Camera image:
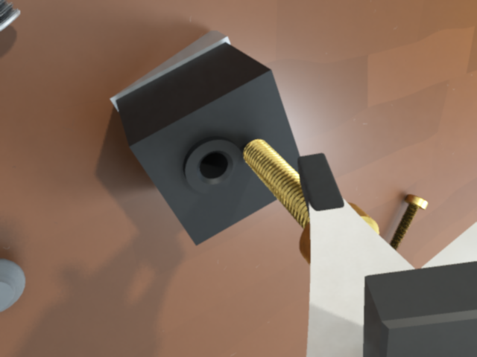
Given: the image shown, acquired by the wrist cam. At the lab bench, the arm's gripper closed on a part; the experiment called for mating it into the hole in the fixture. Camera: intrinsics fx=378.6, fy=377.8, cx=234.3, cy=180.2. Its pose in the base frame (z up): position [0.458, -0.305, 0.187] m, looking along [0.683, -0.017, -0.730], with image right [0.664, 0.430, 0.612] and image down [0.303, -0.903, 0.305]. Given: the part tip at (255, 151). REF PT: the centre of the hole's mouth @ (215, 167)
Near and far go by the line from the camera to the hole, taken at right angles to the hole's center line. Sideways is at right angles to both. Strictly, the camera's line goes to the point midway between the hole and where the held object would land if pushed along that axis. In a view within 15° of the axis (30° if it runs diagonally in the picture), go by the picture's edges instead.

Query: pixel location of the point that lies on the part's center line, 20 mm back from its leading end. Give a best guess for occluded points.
(276, 174)
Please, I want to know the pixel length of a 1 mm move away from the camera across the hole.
2.0
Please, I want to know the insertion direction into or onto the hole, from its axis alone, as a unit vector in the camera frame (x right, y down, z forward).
[-0.35, -0.49, 0.80]
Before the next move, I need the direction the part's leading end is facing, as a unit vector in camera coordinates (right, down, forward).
[-0.36, -0.50, 0.79]
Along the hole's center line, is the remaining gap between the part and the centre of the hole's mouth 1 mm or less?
Yes
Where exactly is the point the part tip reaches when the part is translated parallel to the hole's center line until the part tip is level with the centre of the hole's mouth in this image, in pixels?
(255, 151)
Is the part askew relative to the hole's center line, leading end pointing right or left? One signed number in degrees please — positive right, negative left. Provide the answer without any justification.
-1
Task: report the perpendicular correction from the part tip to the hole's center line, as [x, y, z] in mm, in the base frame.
[-11.0, -13.8, -6.0]
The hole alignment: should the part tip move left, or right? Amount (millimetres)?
Left, 18 mm
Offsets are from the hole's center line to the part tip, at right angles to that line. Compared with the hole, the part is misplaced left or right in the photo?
Right
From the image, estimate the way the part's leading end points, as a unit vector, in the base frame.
[0.15, 0.28, -0.95]
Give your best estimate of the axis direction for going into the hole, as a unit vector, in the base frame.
[0.17, 0.28, -0.94]
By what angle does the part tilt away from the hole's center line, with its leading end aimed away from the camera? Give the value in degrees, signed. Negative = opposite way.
-1
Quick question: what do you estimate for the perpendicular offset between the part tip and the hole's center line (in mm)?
19 mm
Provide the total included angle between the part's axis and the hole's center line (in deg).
1°
